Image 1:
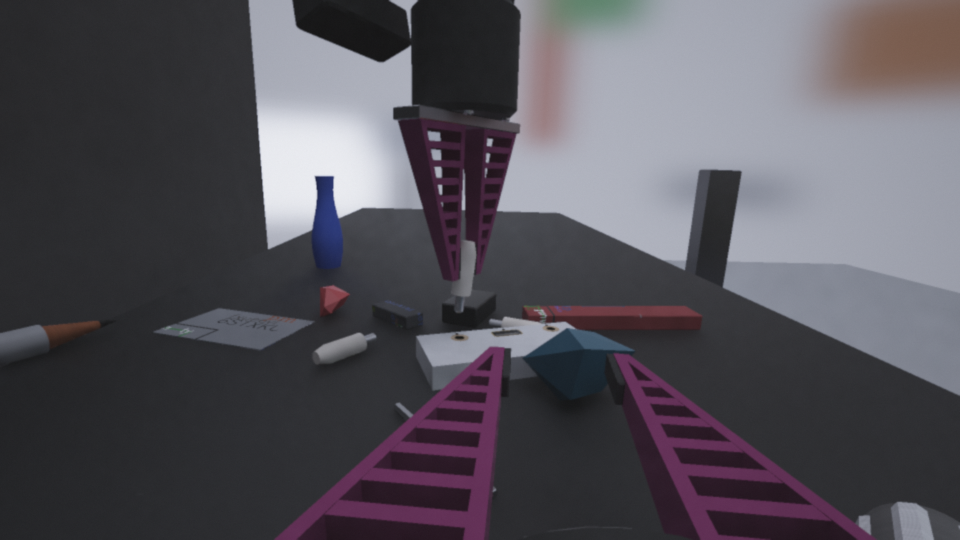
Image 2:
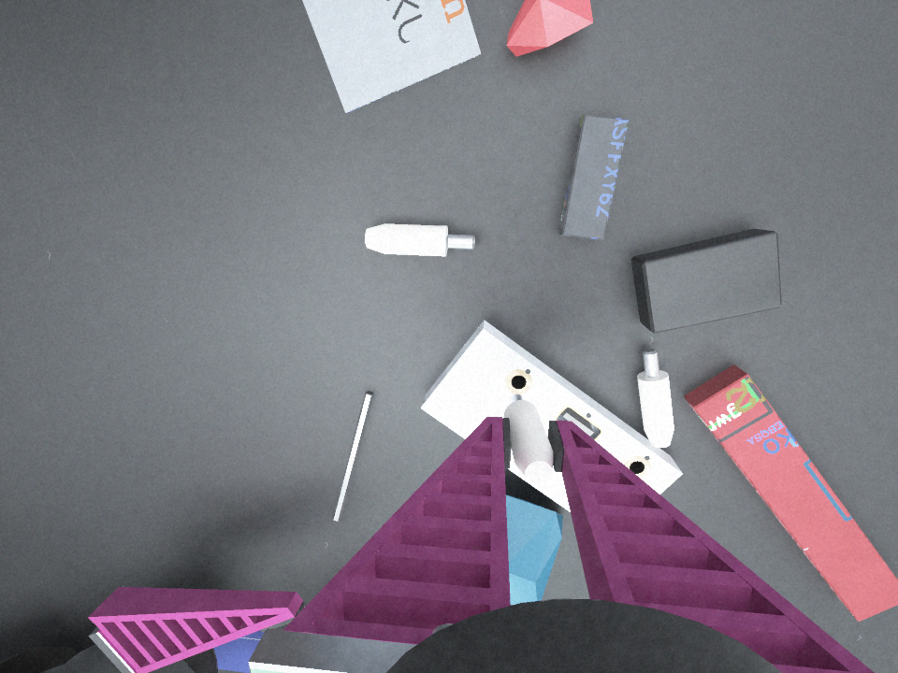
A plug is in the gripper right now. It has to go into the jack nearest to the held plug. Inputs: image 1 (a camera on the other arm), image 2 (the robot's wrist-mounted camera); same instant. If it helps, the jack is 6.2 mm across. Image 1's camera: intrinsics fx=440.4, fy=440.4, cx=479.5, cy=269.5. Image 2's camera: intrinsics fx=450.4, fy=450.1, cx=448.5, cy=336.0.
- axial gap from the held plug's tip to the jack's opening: 17 mm
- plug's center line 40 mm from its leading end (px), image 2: [536, 467]
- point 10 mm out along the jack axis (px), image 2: [520, 392]
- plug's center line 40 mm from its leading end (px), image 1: [467, 245]
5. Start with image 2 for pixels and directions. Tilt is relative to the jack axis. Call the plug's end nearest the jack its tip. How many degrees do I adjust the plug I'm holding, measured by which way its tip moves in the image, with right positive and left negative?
6°
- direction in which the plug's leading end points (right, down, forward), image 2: [-0.01, -0.35, 0.94]
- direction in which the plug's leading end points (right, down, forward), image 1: [-0.14, 0.97, 0.17]
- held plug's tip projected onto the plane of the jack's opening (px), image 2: [514, 381]
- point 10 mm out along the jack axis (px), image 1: [460, 322]
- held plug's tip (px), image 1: [458, 311]
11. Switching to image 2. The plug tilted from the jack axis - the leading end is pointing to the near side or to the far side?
near side
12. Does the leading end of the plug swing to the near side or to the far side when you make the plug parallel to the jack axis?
far side
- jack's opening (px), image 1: [459, 337]
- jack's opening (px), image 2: [518, 382]
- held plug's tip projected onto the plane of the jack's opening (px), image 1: [457, 338]
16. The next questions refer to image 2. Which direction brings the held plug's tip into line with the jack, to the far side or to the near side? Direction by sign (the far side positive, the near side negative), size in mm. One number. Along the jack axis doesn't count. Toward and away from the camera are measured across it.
0
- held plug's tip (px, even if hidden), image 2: [516, 399]
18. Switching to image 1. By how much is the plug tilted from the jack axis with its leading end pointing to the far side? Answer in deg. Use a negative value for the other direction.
-3
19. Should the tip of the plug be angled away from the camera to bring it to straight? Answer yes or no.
yes
